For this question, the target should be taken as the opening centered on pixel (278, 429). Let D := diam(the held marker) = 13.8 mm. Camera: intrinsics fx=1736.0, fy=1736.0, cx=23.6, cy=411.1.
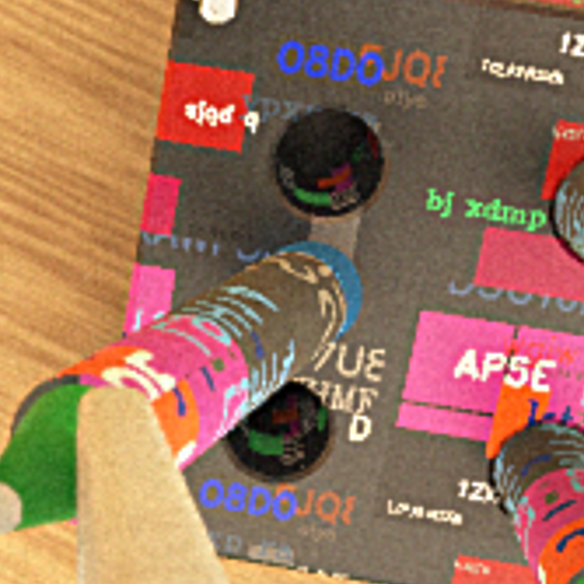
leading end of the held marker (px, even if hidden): [312, 292]
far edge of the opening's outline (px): [283, 478]
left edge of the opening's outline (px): [226, 434]
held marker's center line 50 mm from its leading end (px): [202, 367]
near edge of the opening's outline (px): [272, 379]
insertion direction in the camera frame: [0.12, -0.29, 0.95]
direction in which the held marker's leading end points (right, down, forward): [0.38, -0.22, 0.90]
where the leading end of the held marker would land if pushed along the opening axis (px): [311, 288]
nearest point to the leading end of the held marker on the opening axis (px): [278, 434]
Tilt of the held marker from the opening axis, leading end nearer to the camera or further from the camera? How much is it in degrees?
further, 5.0°
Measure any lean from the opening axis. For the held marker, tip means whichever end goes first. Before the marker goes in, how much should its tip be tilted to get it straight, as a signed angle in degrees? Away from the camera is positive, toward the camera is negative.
-5.0°
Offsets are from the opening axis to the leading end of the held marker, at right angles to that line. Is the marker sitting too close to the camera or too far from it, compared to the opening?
Too close
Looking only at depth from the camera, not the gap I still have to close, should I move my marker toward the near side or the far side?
Toward the far side.
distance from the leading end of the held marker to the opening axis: 20.1 mm
